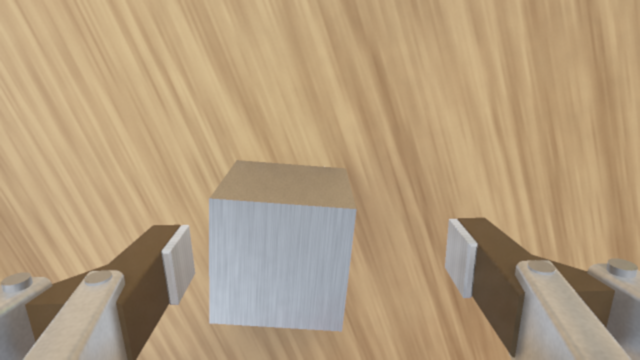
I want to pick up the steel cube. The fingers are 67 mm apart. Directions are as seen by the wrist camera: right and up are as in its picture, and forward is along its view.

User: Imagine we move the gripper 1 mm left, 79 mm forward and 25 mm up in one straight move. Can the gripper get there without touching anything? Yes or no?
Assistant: No
